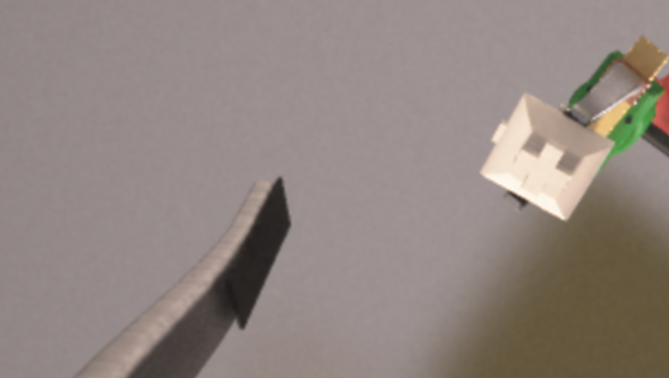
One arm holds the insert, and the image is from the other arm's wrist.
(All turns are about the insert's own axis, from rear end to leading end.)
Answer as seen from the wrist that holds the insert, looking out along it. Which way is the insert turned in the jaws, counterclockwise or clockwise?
clockwise
